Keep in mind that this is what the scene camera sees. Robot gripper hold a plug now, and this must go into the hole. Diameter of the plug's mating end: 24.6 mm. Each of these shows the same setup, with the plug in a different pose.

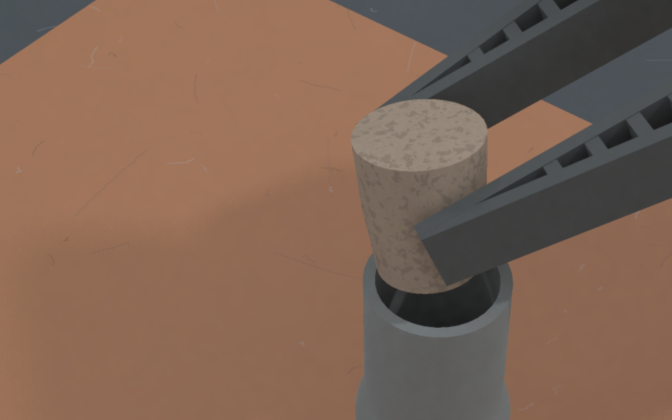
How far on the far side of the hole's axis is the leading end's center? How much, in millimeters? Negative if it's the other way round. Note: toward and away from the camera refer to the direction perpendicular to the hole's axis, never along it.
1.4
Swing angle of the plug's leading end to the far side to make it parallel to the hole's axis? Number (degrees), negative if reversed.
10.5
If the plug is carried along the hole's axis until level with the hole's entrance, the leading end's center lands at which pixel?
[427, 274]

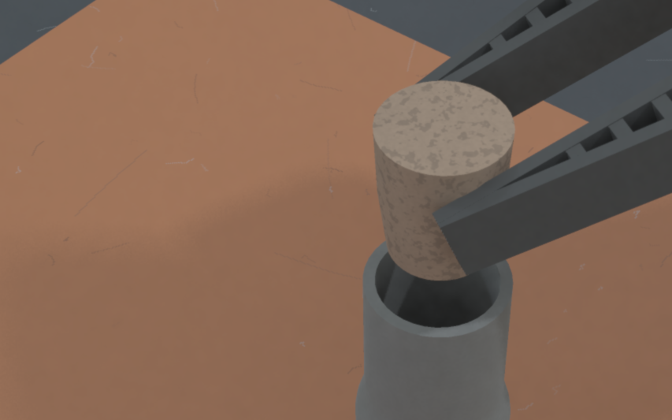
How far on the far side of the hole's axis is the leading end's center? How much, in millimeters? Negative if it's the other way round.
0.0
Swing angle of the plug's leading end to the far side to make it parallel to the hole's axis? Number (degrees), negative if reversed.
0.0
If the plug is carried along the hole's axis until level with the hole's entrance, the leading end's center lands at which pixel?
[437, 279]

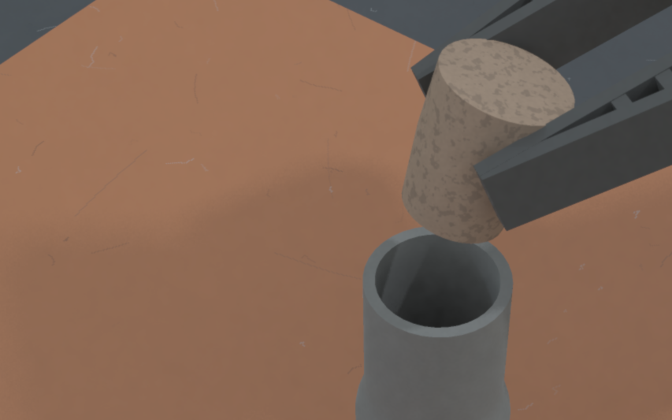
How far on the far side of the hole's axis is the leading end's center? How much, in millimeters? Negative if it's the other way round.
0.4
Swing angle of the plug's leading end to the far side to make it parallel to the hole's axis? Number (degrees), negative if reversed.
7.6
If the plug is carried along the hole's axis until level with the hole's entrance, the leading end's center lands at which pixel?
[449, 278]

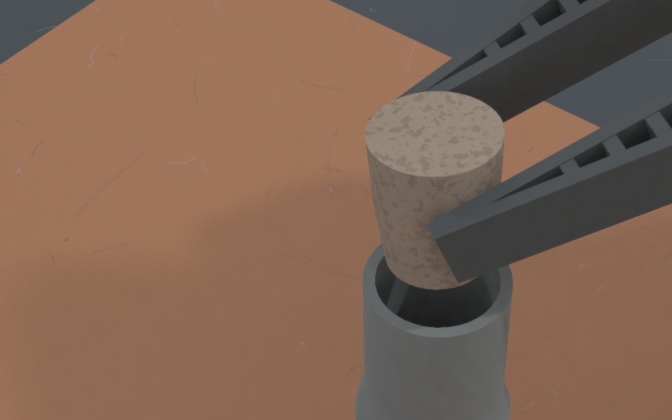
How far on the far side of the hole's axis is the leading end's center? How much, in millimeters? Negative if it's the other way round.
0.3
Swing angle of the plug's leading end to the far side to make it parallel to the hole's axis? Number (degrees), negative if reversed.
4.4
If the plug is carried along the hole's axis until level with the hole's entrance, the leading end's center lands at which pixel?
[436, 278]

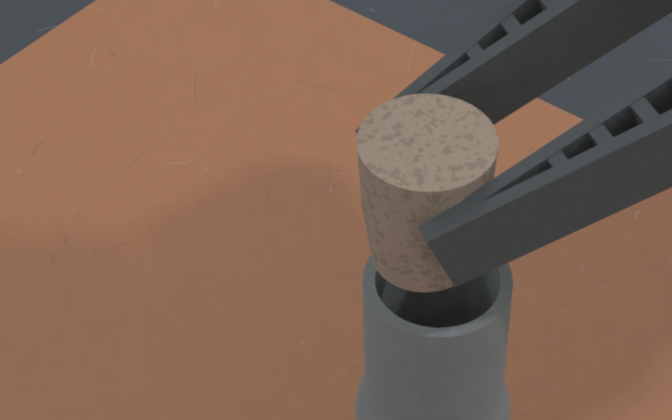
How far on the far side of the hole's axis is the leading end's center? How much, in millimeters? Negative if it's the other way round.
-1.3
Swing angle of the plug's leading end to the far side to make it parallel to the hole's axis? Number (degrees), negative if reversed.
-1.2
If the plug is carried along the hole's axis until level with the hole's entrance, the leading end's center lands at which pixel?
[422, 283]

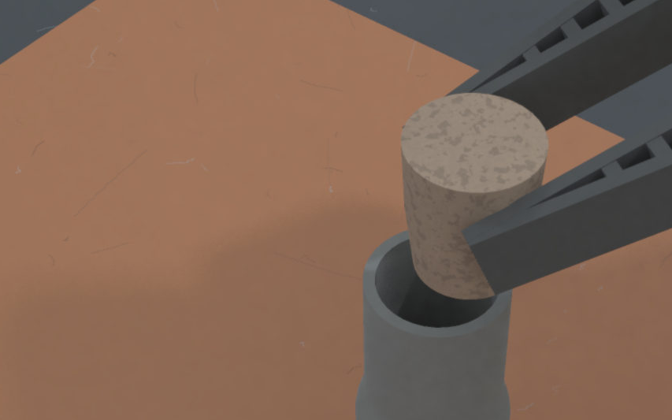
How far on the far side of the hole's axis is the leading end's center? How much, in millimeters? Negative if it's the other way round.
-8.5
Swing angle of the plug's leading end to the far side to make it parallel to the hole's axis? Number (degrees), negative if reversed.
0.0
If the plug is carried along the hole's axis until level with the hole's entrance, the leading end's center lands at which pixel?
[464, 312]

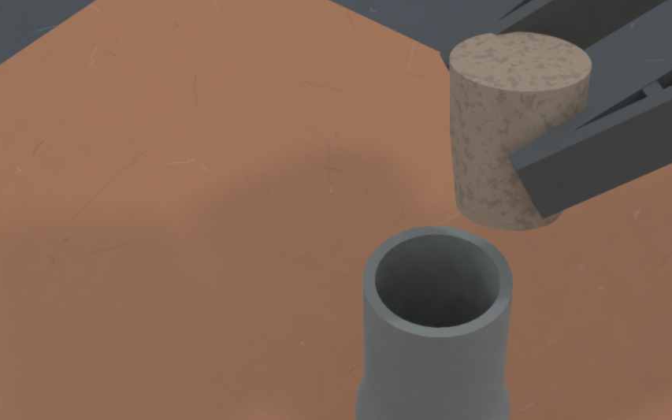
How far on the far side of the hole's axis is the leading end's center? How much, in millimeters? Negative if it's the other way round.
3.5
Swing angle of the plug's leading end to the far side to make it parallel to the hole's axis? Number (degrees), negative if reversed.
14.6
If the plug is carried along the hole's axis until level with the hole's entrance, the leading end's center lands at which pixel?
[503, 271]

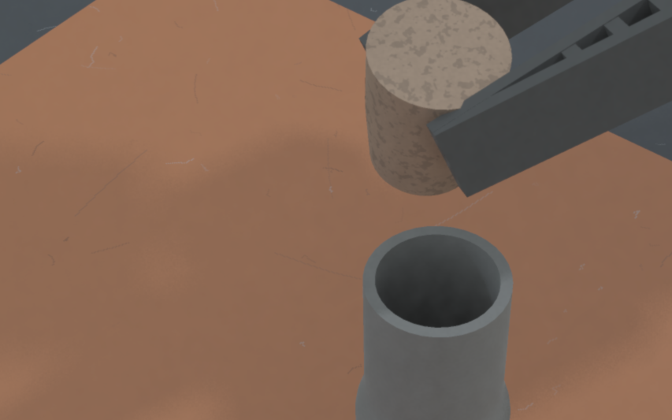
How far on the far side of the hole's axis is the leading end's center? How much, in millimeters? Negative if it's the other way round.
9.4
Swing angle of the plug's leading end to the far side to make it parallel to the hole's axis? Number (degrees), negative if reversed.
-11.0
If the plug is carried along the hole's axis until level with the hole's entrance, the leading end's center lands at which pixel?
[420, 245]
